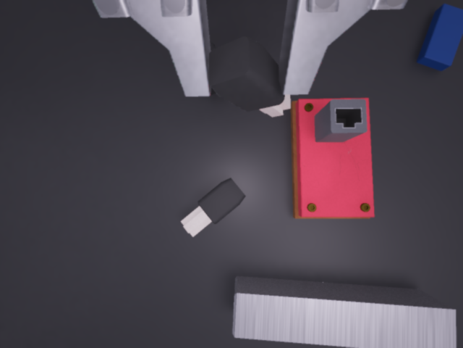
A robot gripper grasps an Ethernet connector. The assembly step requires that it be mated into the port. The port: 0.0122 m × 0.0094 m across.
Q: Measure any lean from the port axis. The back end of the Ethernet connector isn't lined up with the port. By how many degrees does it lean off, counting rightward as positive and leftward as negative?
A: -31°
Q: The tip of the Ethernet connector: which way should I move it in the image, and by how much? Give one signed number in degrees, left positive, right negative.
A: 31°
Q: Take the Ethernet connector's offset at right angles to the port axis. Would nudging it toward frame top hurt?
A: Yes
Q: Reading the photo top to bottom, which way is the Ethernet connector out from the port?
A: Toward the top
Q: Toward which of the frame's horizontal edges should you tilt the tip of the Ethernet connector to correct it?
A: Toward the bottom edge
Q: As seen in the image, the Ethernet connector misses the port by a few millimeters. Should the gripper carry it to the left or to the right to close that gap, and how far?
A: To the right, 36.2 mm
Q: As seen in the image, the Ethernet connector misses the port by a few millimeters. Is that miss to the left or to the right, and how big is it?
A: To the left, 36.2 mm
